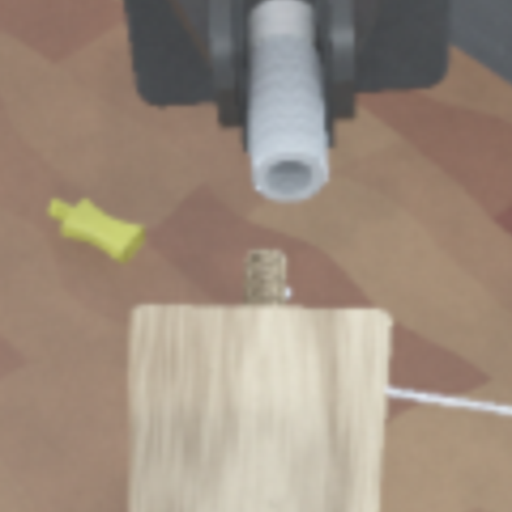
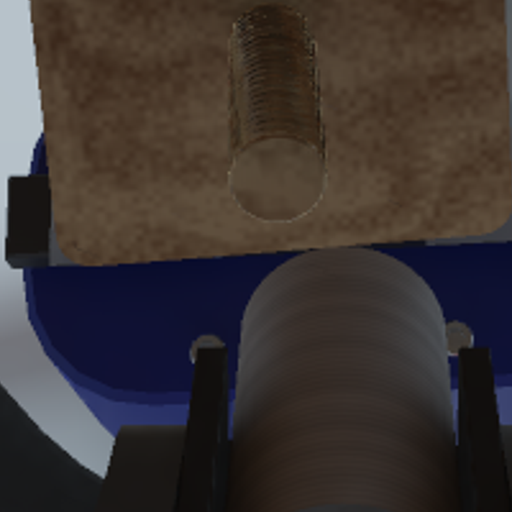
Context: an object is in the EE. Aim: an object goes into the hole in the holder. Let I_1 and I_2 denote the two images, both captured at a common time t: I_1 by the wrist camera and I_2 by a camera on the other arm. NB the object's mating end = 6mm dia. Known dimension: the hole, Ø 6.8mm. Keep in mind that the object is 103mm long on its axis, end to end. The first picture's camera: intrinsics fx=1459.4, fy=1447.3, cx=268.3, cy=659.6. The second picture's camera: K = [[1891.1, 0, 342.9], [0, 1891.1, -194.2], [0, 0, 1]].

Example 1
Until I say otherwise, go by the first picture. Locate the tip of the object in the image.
(265, 261)
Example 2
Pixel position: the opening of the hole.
(289, 177)
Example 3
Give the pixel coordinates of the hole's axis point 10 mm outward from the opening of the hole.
(291, 233)
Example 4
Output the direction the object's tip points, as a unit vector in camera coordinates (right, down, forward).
[0.03, -0.91, 0.40]
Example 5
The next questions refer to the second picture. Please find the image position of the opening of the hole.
(343, 333)
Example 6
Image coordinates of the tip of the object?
(278, 180)
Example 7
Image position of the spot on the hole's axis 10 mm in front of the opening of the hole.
(343, 237)
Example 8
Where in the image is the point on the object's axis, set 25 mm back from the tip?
(270, 14)
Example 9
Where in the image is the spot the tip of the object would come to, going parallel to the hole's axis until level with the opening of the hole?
(270, 295)
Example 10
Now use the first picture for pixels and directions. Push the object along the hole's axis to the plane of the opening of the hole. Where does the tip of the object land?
(263, 190)
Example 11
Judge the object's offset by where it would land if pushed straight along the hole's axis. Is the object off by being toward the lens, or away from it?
Away from the lens, 2 mm.
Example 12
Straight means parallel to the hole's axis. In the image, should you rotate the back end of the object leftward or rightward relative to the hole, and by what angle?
Rightward, 3°
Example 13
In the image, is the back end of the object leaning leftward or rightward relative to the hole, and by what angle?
Leftward, 3°
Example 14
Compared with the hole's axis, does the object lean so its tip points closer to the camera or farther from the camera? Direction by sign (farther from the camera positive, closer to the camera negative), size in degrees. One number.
0
